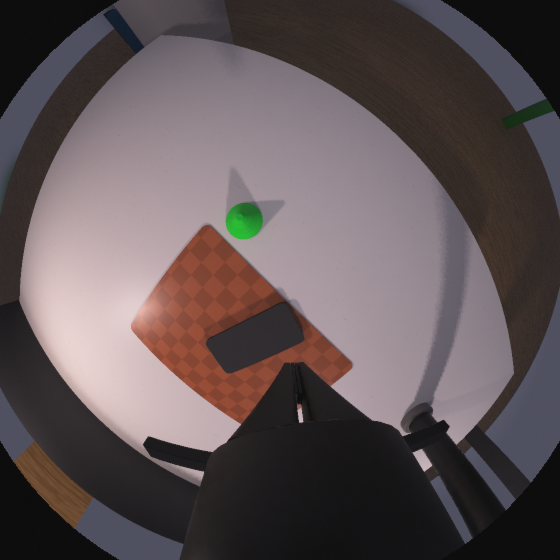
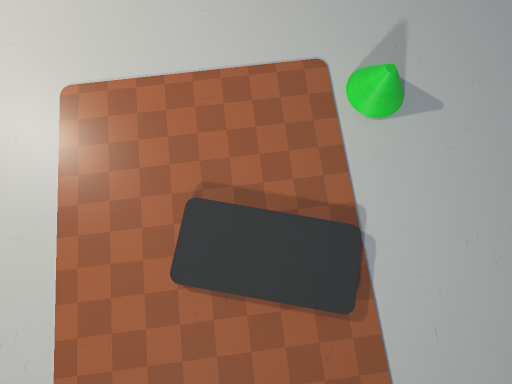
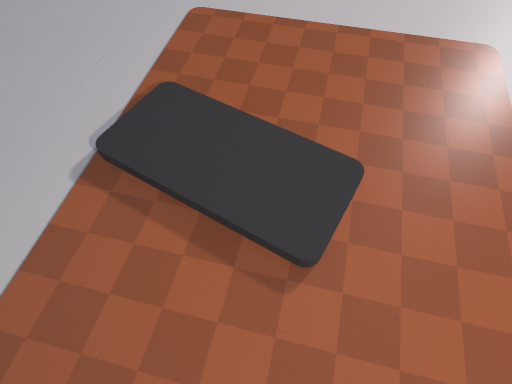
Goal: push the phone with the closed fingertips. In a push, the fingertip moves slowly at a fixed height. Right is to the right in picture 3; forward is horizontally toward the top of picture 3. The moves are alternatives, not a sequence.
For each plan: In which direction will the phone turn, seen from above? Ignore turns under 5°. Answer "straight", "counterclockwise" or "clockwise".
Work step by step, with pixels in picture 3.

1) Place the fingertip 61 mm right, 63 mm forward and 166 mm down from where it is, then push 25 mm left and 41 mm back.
Center of mass: (226, 159)
Path: (209, 77) to (165, 120)
Looking along the push, its line passes 50 mm right of the center of mass.
Pushing on the right turns it counterclockwise.
Answer: counterclockwise

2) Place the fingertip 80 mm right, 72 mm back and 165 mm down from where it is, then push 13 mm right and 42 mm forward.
Center of mass: (226, 159)
Path: (227, 263) to (255, 189)
Looking along the push, its line passes 22 mm right of the center of mass.
Pushing on the right turns it counterclockwise.
Answer: counterclockwise
